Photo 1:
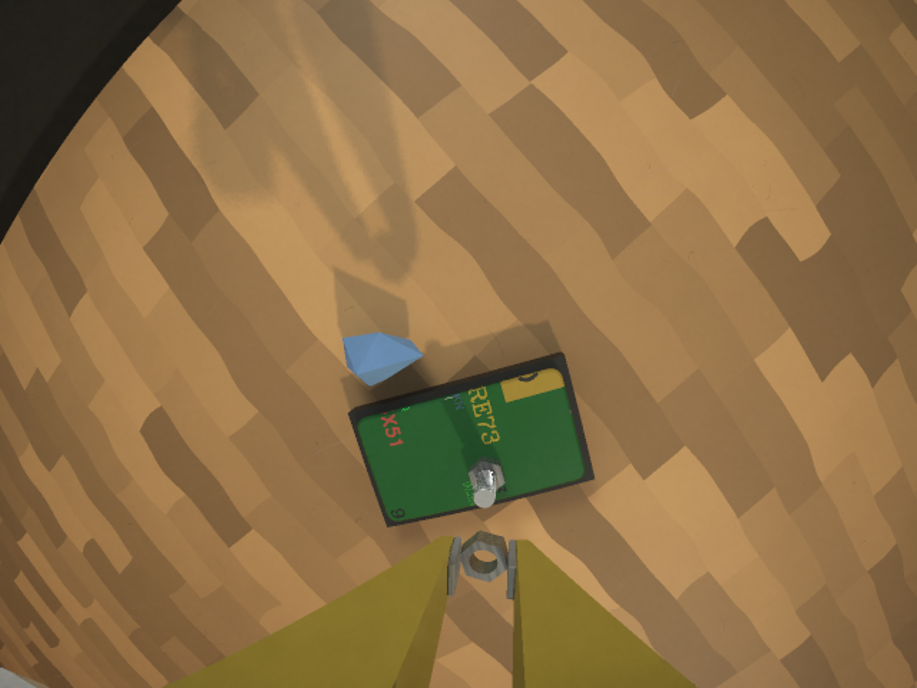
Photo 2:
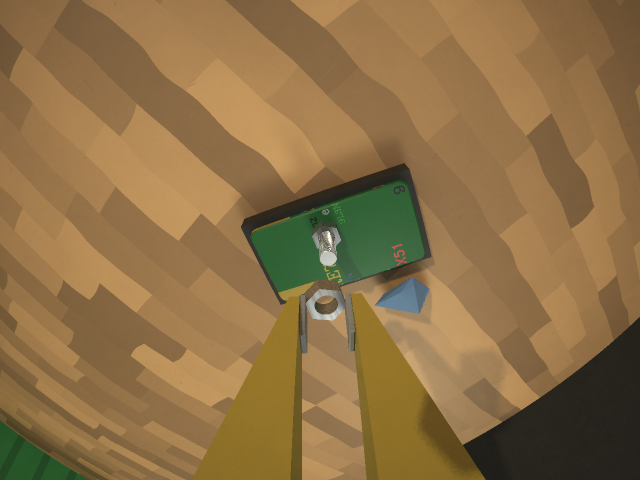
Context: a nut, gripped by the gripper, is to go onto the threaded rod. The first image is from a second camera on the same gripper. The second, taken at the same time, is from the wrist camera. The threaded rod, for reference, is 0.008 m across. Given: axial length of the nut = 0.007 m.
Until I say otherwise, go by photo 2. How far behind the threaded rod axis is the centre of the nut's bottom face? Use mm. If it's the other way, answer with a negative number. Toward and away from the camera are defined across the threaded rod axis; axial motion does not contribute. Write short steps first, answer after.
Photo 2: leading end at (324, 294), threaded rod at (328, 258)
Photo 1: leading end at (486, 550), threaded rod at (484, 498)
Let g be the gap along the axis, d the offset away from photo 2's camera, and s the offset to the right in photo 2
s ≈ -2.4 mm
In photo 2 it looks 13.1 mm out along the axis: 0.5 g + 0.87 d + 0.01 s = 13.1
In photo 1 it looks 15.7 mm out along the axis: 0.4 g - 0.91 d + 0.08 s = 15.7
Solving: g = 32.1 mm, d = -3.4 mm
Final answer: -3.4
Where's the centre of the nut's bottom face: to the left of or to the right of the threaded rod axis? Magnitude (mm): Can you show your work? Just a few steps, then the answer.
Leading end at (324, 294), threaded rod at (328, 258)
Gap along the axis ≈ 31.9 mm
Pushed straight on, it lands at (322, 252)
Its miss has a component of 5.5 px to the left
Scale that way ≈ 2.25 px/mm
Offset = 5.5 / 2.25 = 2.4 mm
Final answer: 2.4 mm left
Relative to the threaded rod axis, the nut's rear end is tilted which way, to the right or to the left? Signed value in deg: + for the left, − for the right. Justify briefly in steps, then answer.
Leading end at (324, 294)
10 mm back along its center line: (327, 310)
If it were straight, that would be at (325, 311)
The difference has a component of 2.5 px to the right
At about 2.92 px/mm, that's 2.5 / 2.92 = 0.9 mm
Its rear end leans asin(0.9 / 10) = 5° that way, so its leading end points to the left
Final answer: -5
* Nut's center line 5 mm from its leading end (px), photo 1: (484, 558)
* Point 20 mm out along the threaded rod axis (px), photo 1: (480, 523)
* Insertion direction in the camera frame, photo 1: [0.10, -0.11, 0.99]
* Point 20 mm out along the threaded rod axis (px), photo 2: (330, 283)
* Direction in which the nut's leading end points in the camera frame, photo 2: [-0.10, -0.42, 0.90]
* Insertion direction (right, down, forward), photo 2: [-0.02, -0.45, 0.89]
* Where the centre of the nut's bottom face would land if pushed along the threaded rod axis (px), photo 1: (490, 507)
